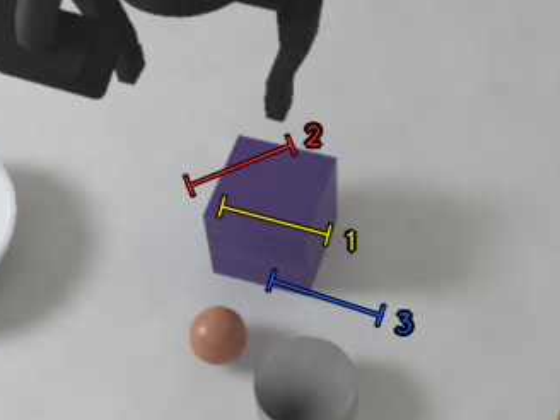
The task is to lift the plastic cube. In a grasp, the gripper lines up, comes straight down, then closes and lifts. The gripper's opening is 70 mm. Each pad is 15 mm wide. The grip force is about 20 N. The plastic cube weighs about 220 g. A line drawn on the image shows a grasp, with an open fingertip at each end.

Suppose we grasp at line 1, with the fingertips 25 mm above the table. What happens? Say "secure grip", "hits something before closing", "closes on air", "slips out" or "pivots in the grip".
secure grip
